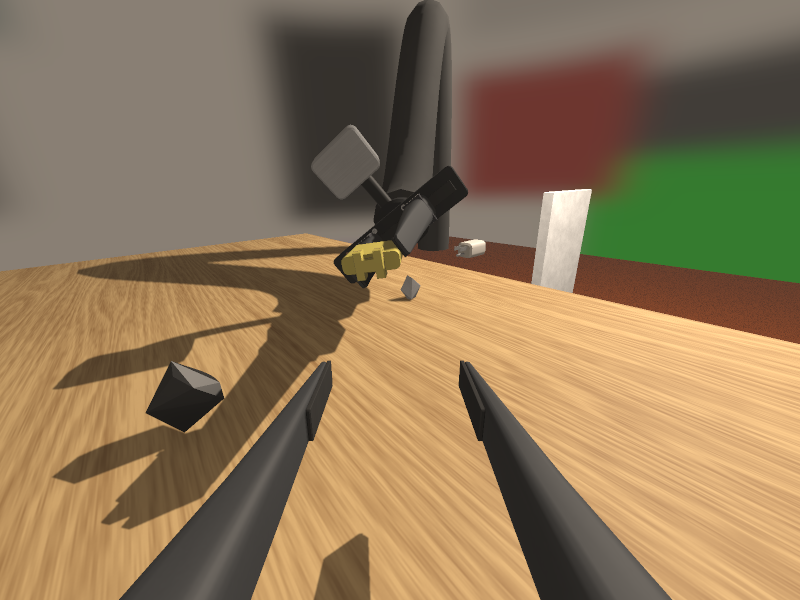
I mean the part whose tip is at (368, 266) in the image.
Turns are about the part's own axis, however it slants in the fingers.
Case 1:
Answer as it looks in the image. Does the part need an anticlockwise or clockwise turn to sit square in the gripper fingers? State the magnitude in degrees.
Anticlockwise, 30°

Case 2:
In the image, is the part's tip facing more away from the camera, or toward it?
Toward
